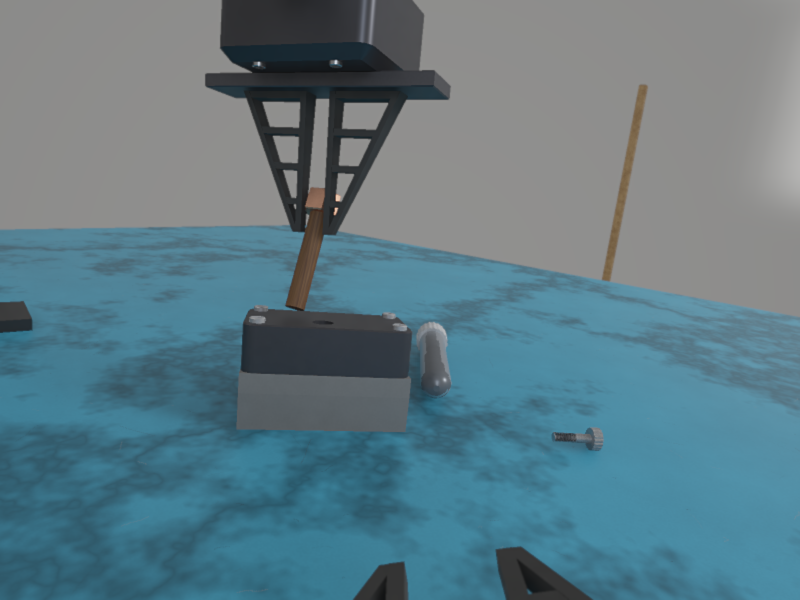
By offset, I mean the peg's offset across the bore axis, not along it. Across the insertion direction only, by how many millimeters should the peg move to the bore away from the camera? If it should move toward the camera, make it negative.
-9.1 mm
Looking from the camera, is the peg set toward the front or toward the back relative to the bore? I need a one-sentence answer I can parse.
It is set toward the back.
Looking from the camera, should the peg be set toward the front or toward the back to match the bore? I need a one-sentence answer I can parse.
It should be set toward the front.
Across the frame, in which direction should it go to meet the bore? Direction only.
right
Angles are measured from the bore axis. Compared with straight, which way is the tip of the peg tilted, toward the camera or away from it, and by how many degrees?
Toward the camera, 18.8°
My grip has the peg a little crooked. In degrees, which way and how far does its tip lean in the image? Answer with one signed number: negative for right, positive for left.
10.5°
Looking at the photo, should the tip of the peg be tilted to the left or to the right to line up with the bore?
To the right.
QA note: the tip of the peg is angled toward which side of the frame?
Left
